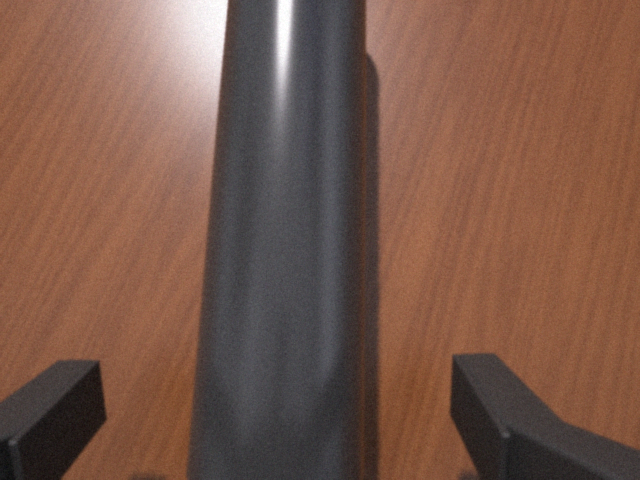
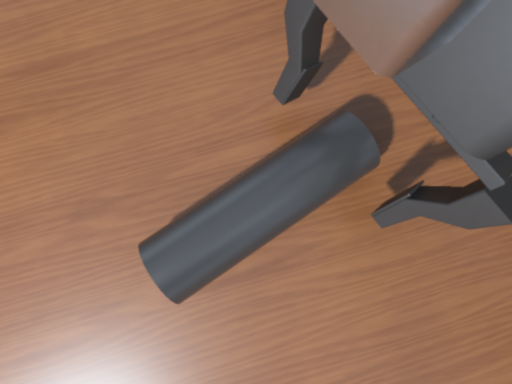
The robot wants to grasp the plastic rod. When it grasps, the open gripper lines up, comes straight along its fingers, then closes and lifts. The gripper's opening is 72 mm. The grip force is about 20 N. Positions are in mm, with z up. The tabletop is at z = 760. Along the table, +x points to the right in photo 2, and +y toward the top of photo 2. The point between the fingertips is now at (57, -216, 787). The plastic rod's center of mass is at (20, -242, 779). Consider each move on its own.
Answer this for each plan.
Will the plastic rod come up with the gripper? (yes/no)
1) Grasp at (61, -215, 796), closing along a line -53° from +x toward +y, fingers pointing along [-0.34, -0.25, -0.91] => no
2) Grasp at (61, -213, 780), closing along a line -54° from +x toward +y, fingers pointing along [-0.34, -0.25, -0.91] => yes
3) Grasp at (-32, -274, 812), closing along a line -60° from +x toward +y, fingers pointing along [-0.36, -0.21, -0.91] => no
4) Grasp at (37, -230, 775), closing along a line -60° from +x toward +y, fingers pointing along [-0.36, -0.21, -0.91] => yes
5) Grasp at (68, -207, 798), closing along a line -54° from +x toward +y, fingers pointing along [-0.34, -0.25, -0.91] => no
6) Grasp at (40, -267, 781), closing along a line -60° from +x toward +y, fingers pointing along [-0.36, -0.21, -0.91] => no
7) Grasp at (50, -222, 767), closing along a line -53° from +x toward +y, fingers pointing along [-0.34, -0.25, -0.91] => yes
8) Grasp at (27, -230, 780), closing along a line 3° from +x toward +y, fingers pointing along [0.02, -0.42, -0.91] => no
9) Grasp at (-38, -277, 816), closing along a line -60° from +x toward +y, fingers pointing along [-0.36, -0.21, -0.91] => no
